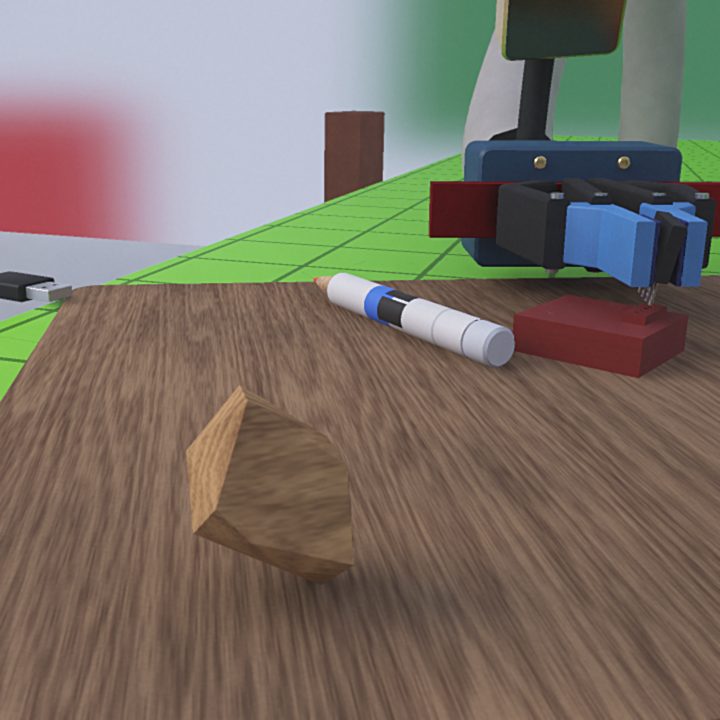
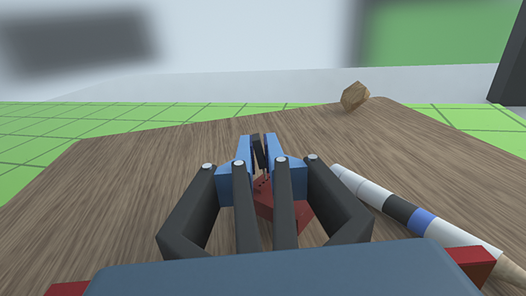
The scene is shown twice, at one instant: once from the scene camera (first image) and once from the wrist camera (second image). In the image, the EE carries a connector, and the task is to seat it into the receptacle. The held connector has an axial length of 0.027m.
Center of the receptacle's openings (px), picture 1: (644, 309)
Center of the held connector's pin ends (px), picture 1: (644, 298)
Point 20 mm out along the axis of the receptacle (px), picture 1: (652, 247)
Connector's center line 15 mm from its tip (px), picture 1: (659, 254)
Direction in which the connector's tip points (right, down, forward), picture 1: [-0.17, 0.89, 0.43]
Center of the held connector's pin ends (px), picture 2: (265, 175)
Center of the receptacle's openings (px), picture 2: (264, 181)
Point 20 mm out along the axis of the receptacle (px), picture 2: (262, 154)
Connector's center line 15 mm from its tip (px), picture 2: (259, 154)
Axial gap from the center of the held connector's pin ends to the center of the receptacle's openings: 3.7 mm
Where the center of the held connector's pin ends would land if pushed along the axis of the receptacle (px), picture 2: (265, 180)
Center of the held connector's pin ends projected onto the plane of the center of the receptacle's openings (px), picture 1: (643, 309)
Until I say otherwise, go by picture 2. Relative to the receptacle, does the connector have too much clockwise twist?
No.
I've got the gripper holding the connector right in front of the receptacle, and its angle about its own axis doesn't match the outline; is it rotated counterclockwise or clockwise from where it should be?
It's rotated 41° counterclockwise from where it should be.
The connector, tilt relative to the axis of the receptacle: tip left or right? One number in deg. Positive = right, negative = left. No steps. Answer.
8
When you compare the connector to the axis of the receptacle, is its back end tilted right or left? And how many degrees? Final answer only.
8° left
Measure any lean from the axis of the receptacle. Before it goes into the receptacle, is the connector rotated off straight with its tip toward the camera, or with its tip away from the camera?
It's rotated with its tip toward the camera.
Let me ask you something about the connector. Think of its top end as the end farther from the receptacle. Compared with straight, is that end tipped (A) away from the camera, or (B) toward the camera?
A
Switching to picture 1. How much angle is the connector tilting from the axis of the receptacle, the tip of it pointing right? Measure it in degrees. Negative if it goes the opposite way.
-11
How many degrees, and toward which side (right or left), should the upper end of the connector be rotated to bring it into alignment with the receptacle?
11° to the left
